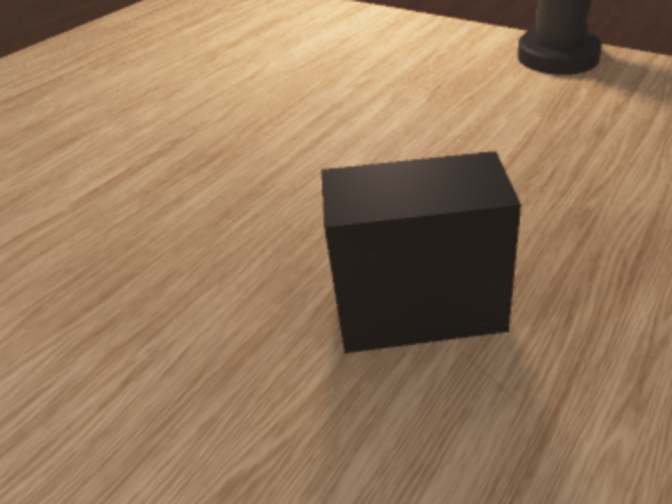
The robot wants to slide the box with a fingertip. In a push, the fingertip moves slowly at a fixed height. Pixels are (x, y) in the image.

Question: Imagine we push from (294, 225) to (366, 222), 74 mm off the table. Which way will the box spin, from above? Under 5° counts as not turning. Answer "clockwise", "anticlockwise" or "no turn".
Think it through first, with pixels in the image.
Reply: In the image, it goes mostly right.
The center of mass is at (418, 254). Projected to the push's height, it's at (417, 220).
The push's line passes through the center of mass.
Pushing right, through the center of mass, slides it with almost no turn.
Answer: no turn
